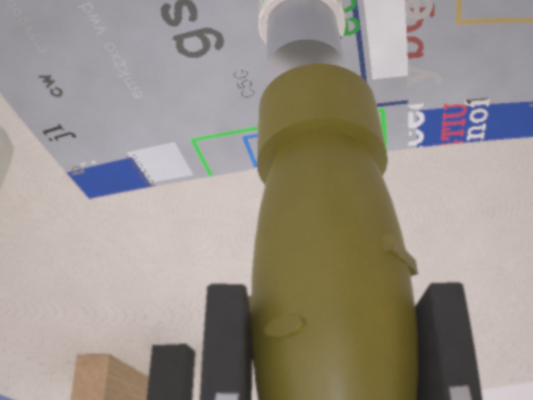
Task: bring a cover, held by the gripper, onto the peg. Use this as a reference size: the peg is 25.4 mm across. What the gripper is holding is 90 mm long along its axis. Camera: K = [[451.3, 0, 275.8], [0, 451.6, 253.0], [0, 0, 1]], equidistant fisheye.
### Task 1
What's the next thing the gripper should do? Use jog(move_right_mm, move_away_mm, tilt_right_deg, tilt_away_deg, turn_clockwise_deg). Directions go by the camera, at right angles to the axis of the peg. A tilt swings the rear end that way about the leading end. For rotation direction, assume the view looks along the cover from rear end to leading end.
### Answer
jog(-2.4, 2.5, 0, 0, 0)

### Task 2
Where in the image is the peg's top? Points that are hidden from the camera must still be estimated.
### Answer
[306, 72]

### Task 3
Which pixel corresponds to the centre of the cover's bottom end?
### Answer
[317, 109]

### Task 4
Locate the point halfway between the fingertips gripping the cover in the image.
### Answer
[332, 312]

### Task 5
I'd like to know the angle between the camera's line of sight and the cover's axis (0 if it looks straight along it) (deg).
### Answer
41.6°

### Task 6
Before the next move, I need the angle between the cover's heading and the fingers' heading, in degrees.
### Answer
0.0°

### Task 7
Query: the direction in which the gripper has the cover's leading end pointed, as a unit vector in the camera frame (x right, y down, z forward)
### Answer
[0.00, -0.86, 0.51]

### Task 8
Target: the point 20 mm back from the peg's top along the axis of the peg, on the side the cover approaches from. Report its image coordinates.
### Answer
[309, 114]

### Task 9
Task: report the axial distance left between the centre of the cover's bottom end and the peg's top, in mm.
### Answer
21.2 mm

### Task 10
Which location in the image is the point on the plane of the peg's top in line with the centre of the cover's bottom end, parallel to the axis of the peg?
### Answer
[313, 65]
